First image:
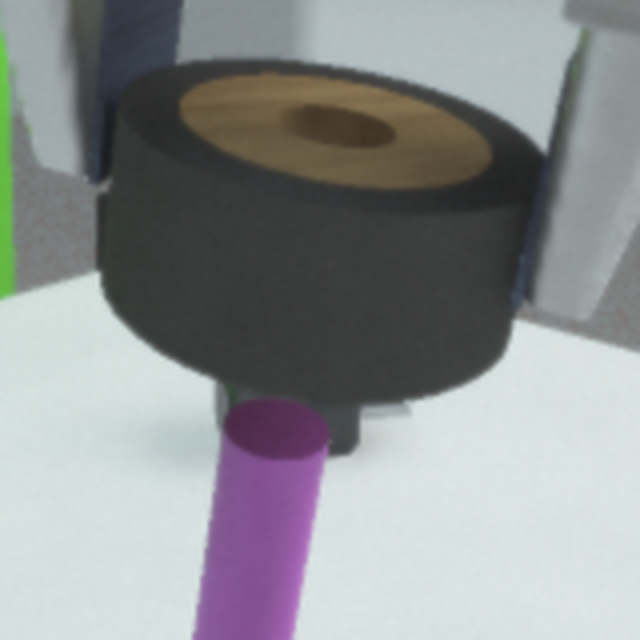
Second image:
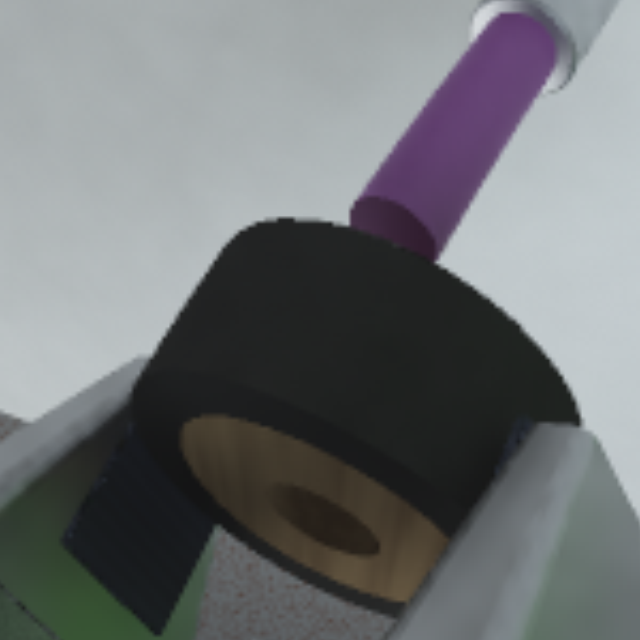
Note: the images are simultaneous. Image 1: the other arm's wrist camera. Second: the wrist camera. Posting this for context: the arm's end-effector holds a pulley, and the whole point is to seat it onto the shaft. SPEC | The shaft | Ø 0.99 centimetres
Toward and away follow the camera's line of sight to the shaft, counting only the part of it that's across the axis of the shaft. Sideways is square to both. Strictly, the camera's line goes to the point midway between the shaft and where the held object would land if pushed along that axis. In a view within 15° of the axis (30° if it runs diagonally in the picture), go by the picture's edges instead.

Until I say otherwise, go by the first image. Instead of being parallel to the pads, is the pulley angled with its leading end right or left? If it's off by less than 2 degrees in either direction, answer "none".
none

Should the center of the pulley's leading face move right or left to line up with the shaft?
Left

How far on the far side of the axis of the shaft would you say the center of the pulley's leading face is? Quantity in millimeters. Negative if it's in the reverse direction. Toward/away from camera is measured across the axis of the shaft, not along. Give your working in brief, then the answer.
The first image: leading end at (307, 299), shaft at (276, 428)
The second image: leading end at (394, 366), shaft at (392, 236)
Let g be the gap along the axis, d the offset away from the first image's camera, and s the offset to the right in the first image
s ≈ 0.9 mm
In the first image it looks 12.2 mm out along the axis: 0.83 g + 0.56 d = 12.2
In the second image it looks 6.5 mm across the axis (right is positive): 0.88 d - 0.48 s = 6.5
Solving: g = 9.4 mm, d = 7.9 mm
Final answer: 7.9

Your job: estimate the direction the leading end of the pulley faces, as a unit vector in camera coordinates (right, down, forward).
[-0.17, 0.92, 0.35]

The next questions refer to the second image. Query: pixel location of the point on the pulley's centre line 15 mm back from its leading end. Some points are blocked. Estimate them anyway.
(332, 497)

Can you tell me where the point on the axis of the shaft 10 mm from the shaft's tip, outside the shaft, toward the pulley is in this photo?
(347, 310)

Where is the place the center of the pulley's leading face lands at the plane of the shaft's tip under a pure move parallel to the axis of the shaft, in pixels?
(431, 297)

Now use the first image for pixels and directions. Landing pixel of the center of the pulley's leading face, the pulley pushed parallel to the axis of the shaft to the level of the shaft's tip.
(293, 384)

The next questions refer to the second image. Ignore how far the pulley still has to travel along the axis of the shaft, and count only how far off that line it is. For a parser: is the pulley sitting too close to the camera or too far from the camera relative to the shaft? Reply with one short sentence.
It is too far from the camera.

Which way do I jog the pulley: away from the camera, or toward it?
toward
